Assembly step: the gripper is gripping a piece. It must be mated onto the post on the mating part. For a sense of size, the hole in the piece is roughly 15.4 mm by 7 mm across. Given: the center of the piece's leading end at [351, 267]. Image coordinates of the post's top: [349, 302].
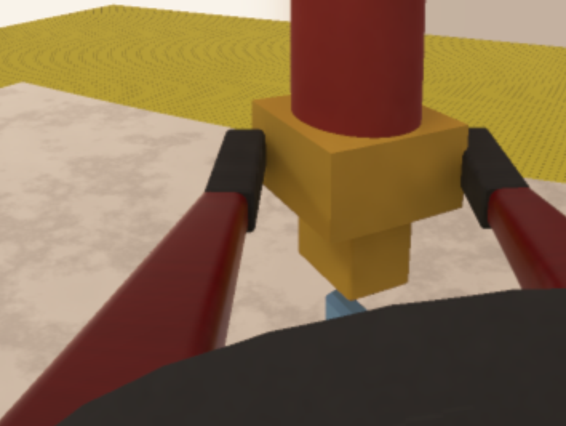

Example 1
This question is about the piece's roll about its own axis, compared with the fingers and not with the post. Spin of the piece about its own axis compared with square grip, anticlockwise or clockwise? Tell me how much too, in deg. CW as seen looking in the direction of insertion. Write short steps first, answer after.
Across its bottom, its midline runs from [321, 276] to [380, 259]
Square in the fingers, that would run from [317, 268] to [385, 267]
So it's rolled about 27° anticlockwise
Answer: anticlockwise, 27°
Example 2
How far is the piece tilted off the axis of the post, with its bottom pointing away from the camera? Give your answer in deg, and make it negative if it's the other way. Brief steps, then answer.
If it were straight, the piece would be seen about 59° from end-on
It's seen about 59° from end-on
Its top leans 59 - 59 = 0°
Answer: 0
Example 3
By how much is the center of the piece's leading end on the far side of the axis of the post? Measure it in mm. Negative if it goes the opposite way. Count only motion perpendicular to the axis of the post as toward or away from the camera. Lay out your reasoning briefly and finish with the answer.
Bottom at [351, 267], post at [349, 302]
Gap along the axis ≈ 8.4 mm
Pushed straight on, it lands at [350, 301]
Its miss has a component of 0.5 px further from the camera
Scale that way ≈ 2.6 px/mm
Offset = 0.5 / 2.6 = 0.2 mm
Answer: 0.2
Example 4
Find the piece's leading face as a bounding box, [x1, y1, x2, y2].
[296, 238, 410, 302]
